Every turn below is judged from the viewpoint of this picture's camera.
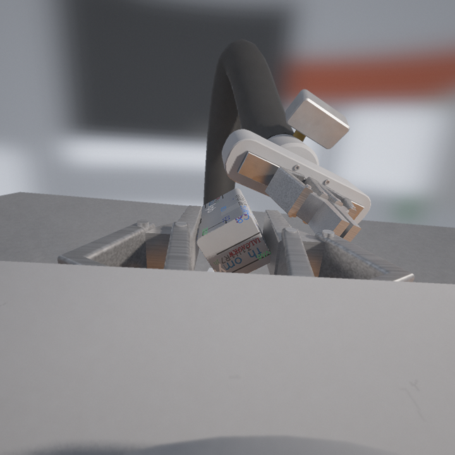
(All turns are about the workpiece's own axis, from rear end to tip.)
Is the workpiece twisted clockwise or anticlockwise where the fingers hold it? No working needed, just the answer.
anticlockwise

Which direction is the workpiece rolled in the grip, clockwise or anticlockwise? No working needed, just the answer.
anticlockwise
